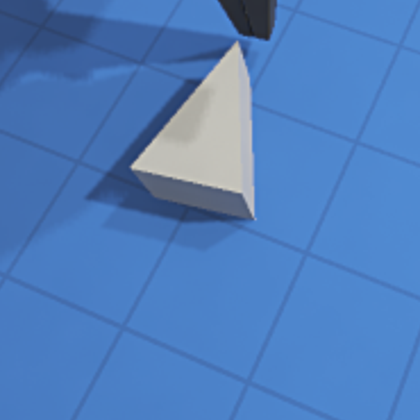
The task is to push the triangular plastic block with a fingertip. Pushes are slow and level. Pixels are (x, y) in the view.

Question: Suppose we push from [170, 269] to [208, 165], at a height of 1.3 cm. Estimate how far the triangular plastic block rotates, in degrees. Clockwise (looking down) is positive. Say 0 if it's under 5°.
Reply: 0

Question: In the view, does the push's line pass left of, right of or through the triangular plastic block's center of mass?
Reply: Through it

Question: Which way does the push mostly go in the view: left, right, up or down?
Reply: up
